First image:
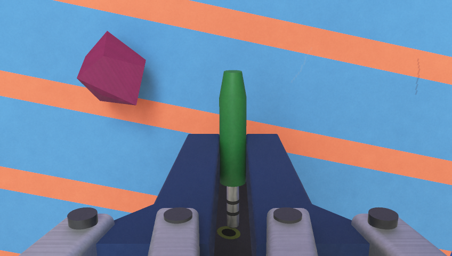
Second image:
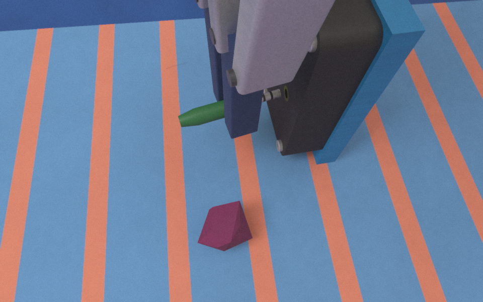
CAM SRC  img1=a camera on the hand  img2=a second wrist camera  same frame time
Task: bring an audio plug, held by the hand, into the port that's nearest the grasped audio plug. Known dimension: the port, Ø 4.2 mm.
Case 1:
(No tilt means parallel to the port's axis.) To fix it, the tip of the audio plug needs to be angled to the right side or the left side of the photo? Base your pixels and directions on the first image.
It needs to be angled to the left side.

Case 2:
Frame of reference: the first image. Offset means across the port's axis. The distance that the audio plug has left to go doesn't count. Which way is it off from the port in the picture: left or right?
Right

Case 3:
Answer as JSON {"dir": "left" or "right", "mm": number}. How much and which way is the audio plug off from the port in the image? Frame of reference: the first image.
{"dir": "right", "mm": 0.9}
